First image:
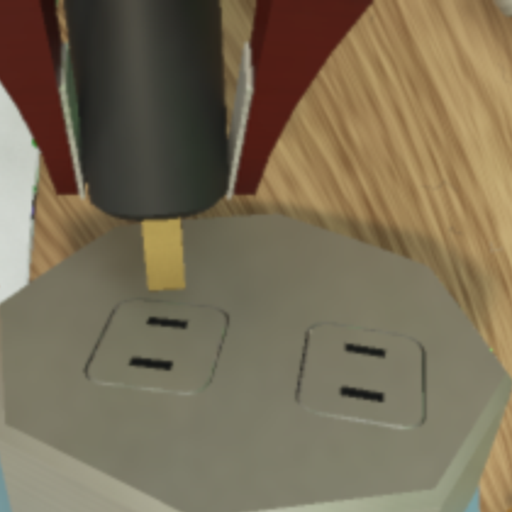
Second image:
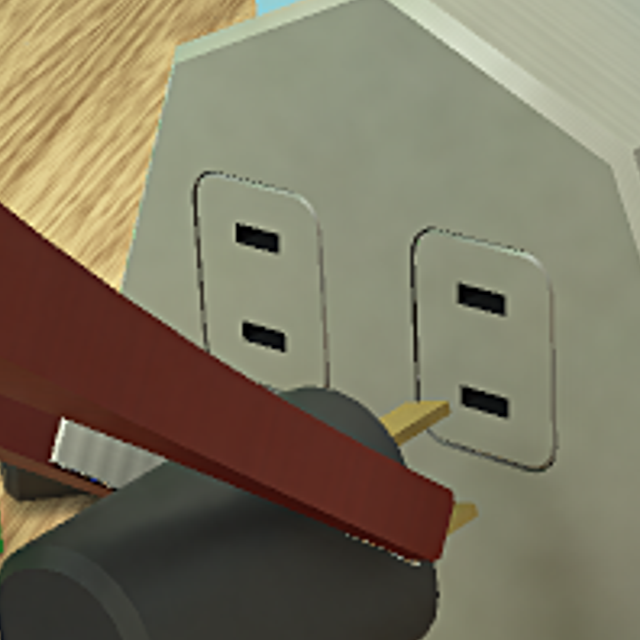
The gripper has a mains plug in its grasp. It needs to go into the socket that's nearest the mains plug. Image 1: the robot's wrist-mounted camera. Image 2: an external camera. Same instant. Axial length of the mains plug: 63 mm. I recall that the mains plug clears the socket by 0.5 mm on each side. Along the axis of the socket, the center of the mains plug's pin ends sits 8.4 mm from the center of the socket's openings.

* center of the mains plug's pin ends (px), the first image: (166, 272)
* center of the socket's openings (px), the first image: (159, 342)
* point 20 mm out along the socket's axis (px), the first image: (156, 244)
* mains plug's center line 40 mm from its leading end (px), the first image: (148, 57)
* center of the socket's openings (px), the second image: (483, 351)
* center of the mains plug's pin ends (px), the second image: (444, 457)
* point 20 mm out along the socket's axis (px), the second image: (367, 405)
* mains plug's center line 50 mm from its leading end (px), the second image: (162, 639)
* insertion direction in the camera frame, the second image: [0.67, -0.40, 0.62]
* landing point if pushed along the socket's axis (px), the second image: (491, 434)
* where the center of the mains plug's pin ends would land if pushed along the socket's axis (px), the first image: (167, 310)
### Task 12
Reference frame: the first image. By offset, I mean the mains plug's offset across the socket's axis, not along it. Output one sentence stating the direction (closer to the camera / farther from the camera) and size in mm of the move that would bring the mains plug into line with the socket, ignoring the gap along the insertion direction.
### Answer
Move it 10.1 mm closer to the camera.
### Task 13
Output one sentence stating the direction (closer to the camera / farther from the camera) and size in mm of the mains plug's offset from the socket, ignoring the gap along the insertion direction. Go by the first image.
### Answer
The mains plug is 10.1 mm farther from the camera.
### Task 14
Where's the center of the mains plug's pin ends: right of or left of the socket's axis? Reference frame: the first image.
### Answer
right
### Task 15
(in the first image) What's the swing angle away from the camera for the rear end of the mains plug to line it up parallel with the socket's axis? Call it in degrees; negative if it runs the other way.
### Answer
-4
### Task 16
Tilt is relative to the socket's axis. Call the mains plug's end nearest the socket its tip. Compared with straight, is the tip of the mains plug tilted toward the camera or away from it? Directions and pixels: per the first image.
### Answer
The tip is tilted 4° toward the camera.
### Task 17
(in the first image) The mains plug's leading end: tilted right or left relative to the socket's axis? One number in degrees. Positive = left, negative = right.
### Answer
-3
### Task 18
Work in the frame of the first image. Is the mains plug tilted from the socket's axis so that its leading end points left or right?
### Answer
right
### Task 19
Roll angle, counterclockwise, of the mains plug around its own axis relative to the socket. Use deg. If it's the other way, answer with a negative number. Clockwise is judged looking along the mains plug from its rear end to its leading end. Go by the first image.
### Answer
13
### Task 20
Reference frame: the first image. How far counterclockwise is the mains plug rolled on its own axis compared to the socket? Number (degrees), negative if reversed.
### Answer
13
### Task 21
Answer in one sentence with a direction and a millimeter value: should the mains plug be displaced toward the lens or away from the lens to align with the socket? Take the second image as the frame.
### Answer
It should be displaced 4.6 mm toward the lens.
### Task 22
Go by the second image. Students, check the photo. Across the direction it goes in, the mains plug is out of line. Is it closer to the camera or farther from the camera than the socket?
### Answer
Farther
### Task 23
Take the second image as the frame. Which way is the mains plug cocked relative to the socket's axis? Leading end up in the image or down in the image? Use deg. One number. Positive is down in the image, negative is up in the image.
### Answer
-5
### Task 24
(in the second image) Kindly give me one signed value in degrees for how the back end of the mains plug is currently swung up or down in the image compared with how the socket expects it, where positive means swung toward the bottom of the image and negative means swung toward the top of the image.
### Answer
+5°
